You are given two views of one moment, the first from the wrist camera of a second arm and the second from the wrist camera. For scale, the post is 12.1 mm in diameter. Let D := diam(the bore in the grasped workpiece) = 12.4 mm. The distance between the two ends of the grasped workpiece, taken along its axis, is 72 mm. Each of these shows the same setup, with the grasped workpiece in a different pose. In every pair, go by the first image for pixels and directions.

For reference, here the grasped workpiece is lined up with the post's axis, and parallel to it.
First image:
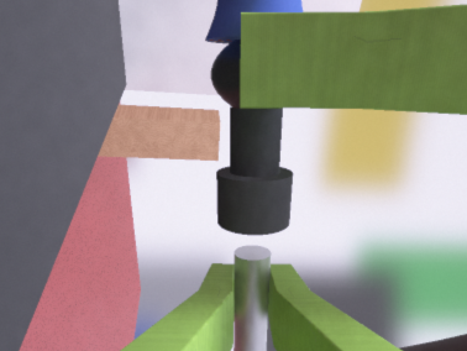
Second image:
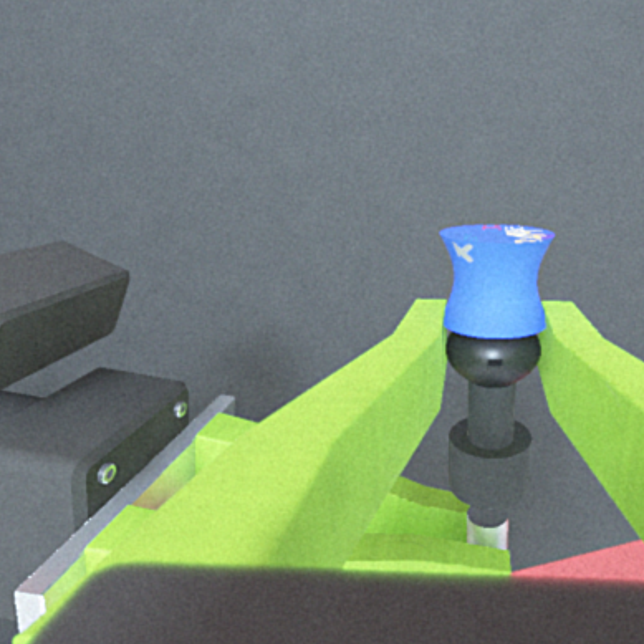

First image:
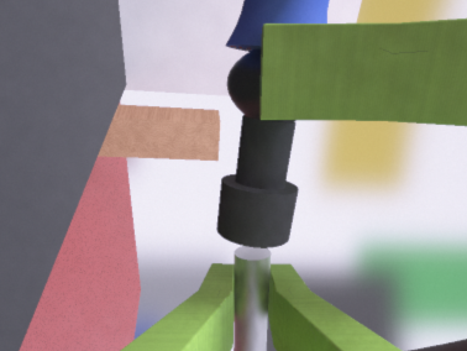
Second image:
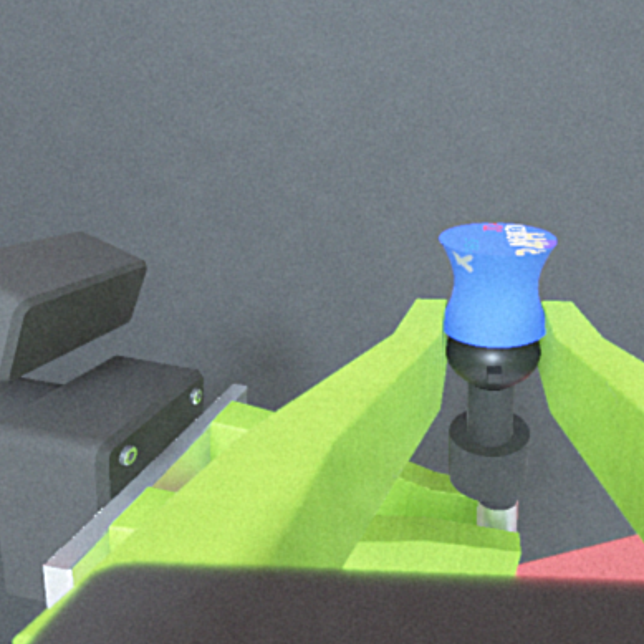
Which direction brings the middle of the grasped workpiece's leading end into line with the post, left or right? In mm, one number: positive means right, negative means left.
0
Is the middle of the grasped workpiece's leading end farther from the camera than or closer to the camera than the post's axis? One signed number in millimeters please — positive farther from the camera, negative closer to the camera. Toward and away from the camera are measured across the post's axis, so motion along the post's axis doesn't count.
-3
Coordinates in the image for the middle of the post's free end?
(252, 252)
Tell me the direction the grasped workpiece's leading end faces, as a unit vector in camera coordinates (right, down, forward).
[-0.11, 0.89, 0.44]

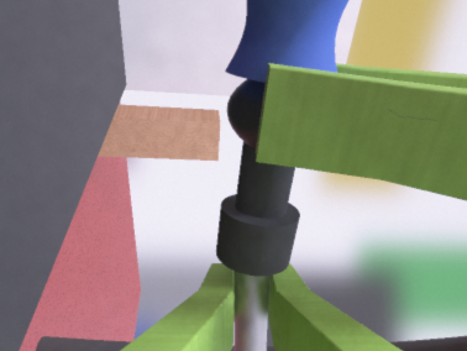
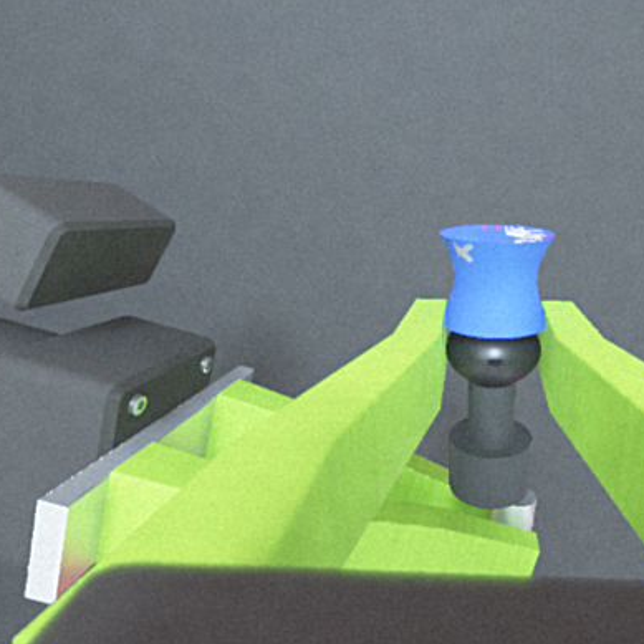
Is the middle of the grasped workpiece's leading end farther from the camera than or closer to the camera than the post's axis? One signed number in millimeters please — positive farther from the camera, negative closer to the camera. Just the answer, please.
-8
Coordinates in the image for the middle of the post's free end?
(252, 252)
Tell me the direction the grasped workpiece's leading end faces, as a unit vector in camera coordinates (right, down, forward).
[-0.12, 0.84, 0.53]

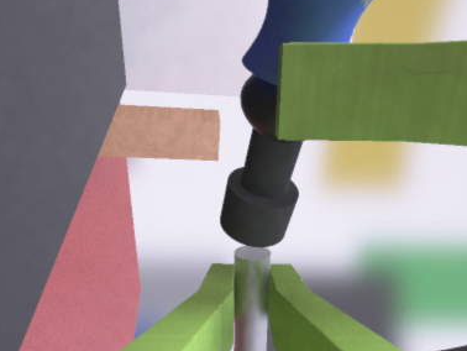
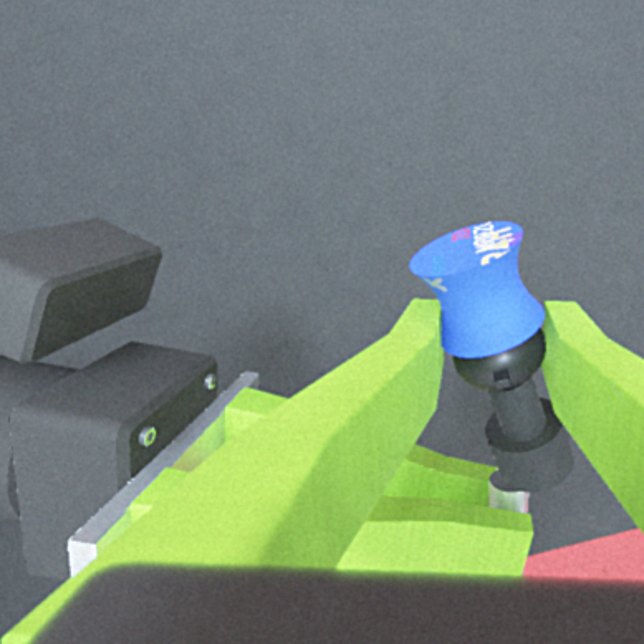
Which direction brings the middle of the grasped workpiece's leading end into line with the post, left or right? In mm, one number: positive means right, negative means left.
0
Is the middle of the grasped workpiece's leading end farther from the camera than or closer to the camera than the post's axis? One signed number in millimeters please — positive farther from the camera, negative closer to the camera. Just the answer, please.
8
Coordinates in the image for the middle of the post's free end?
(252, 252)
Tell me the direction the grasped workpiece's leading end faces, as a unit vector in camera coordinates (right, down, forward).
[-0.18, 0.70, 0.69]

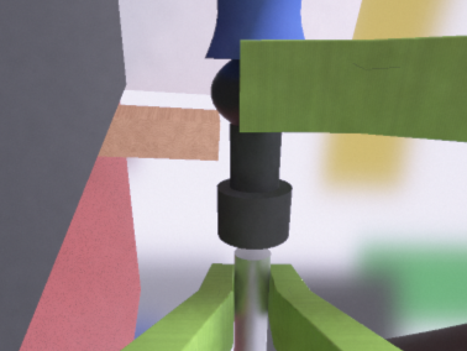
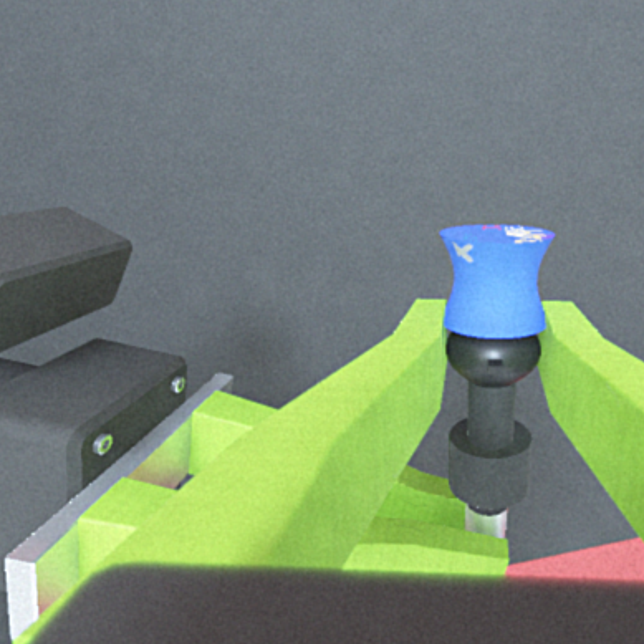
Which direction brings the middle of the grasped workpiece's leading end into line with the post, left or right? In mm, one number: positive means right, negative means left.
0
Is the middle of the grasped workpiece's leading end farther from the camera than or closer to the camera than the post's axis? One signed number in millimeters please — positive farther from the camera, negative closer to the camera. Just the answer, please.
0
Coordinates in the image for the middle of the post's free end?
(252, 252)
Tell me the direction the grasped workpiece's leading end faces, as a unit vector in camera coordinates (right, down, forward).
[0.00, 0.87, 0.49]

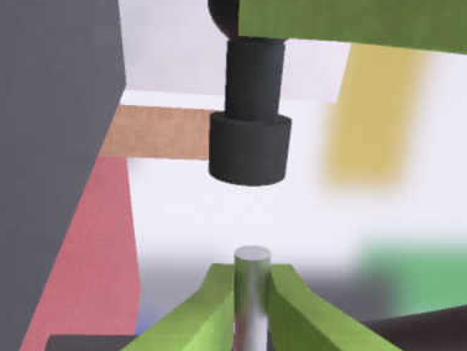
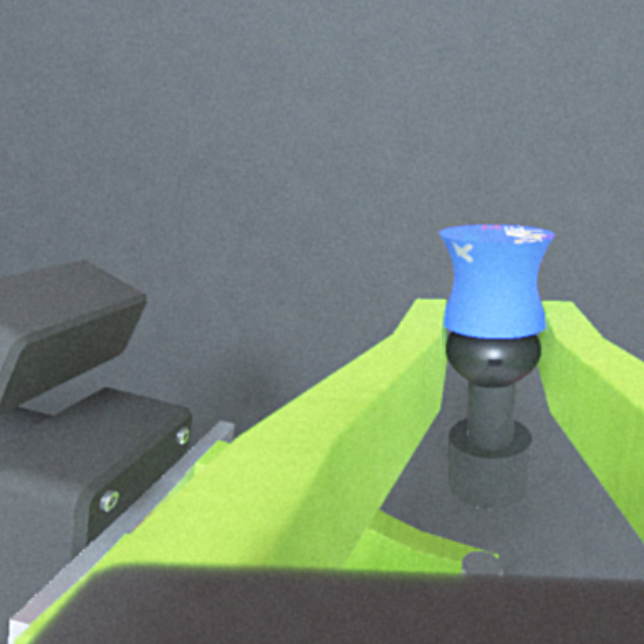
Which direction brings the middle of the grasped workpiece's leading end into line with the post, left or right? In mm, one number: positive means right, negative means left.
2
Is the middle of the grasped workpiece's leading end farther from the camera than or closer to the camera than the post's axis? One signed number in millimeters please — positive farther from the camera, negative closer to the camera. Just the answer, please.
-1
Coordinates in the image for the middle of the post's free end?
(252, 252)
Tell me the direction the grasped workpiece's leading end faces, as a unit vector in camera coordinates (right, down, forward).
[-0.05, 0.85, 0.52]
